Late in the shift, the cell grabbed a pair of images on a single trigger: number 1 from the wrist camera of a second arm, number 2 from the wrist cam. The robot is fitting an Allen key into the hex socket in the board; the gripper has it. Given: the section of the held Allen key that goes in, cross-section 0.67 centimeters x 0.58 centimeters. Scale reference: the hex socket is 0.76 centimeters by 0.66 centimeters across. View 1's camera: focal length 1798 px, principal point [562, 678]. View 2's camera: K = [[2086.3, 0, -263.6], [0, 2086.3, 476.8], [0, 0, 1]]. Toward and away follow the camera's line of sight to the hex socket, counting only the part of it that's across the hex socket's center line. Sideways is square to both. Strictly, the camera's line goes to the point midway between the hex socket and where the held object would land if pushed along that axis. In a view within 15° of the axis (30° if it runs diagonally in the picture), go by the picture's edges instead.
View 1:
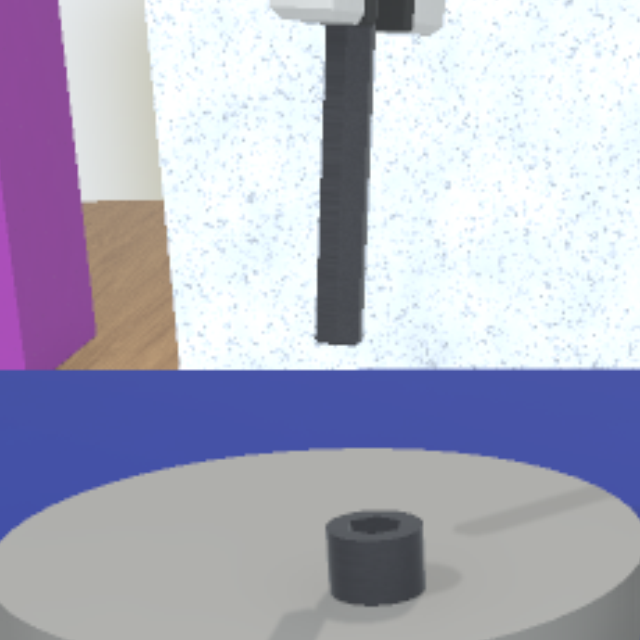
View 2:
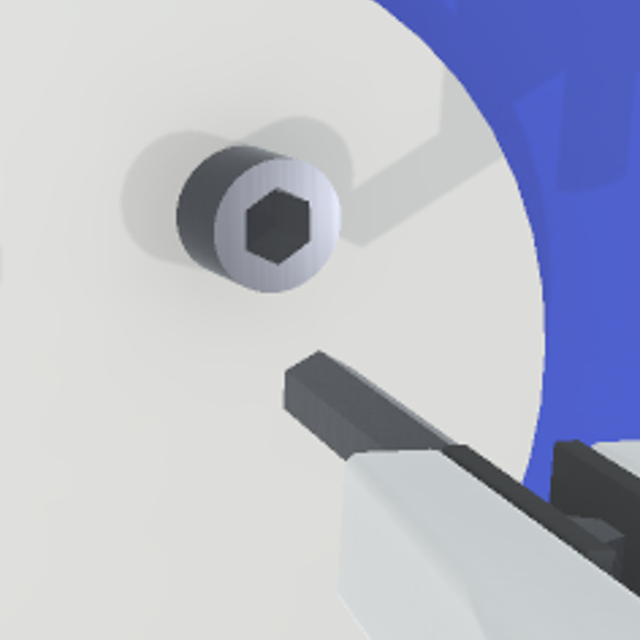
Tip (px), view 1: [338, 343]
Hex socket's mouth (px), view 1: [374, 525]
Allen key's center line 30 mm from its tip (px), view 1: [347, 108]
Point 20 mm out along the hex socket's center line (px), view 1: [366, 377]
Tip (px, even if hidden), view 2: [315, 387]
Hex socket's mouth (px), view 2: [277, 226]
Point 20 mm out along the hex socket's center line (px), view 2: [380, 265]
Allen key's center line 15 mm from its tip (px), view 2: [375, 433]
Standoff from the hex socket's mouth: 22 mm
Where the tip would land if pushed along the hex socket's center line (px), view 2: [210, 332]
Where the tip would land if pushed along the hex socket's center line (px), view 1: [348, 500]
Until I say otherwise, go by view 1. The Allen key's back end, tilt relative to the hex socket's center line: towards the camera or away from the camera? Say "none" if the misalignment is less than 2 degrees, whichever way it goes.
Away
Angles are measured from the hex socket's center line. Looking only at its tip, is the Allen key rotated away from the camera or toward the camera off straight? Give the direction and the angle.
Toward the camera, 6°
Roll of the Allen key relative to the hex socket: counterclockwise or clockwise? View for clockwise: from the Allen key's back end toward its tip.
Clockwise
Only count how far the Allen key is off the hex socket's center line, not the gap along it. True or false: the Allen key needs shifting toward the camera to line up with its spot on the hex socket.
True
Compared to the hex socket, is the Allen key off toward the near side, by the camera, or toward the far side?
Toward the far side, 11 mm.
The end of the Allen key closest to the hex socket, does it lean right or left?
It leans left.
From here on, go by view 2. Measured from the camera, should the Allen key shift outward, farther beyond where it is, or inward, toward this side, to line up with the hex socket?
Outward
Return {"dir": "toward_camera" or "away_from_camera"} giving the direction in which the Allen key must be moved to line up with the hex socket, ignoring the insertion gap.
{"dir": "away_from_camera"}
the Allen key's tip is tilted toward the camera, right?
no
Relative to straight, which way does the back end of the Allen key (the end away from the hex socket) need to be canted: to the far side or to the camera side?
Far side
